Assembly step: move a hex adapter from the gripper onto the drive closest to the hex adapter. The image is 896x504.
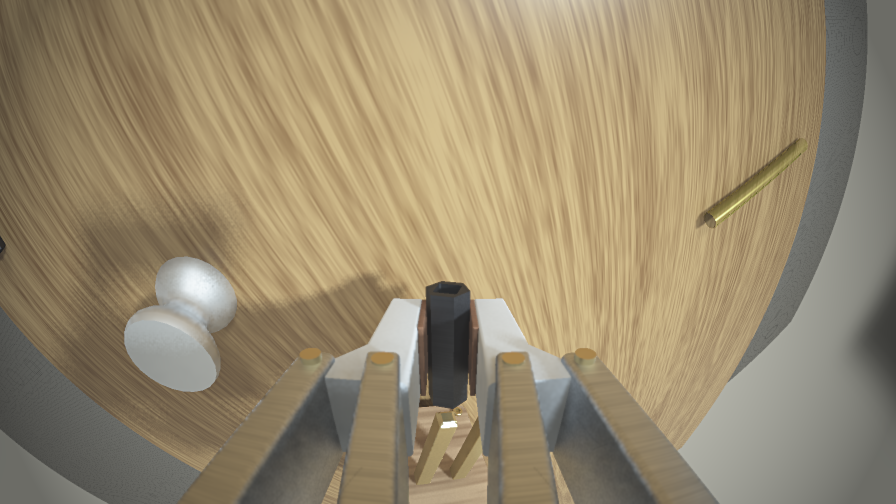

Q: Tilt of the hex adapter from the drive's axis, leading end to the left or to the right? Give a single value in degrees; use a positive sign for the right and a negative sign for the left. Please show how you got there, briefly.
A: Leading end at (447, 397)
30 mm back along its center line: (447, 315)
If it were straight, that would be at (471, 332)
The difference has a component of 29.2 px to the left
At about 3.65 px/mm, that's 29.2 / 3.65 = 8.0 mm
Its back end leans asin(8.0 / 30) = 15° that way, so its leading end points to the right
Answer: 15

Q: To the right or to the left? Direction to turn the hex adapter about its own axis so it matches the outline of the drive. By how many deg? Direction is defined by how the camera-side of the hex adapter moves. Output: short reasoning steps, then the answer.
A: Across its leading end, its midline runs from (429, 394) to (465, 400)
Matched to the drive, that would run from (429, 400) to (465, 394)
So it's rolled about 31° to the left
Answer: 31 degrees right

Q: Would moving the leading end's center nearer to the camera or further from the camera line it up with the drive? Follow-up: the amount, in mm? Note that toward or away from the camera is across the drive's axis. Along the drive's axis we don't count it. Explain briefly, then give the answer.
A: Leading end at (447, 397), drive at (447, 417)
Gap along the axis ≈ 6.7 mm
Pushed straight on, it lands at (443, 408)
Its miss has a component of 6.8 px further from the camera
Scale that way ≈ 2.39 px/mm
Offset = 6.8 / 2.39 = 2.8 mm
Answer: 2.8 mm nearer

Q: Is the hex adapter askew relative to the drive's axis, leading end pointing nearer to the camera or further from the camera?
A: Nearer
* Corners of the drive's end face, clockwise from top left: (438, 411), (452, 410), (457, 422), (441, 424)
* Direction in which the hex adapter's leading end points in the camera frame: [0.00, 0.96, 0.27]
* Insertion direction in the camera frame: [-0.21, 0.85, 0.49]
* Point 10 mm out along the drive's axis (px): (454, 400)
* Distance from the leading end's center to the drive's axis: 3.7 mm
